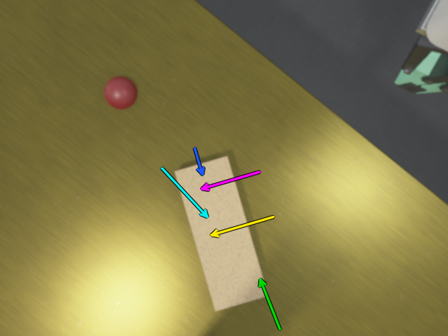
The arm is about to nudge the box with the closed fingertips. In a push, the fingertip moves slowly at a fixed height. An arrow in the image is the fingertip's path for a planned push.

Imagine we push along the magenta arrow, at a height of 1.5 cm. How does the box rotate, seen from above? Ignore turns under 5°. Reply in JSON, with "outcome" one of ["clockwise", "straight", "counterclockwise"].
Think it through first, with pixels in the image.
The push goes from [259, 171] to [202, 188].
In the image, it goes mostly left.
The center of mass is at [221, 231].
The push's line passes above the center of mass.
Pushing left, above the center of mass, turns it counterclockwise.
Answer: {"outcome": "counterclockwise"}
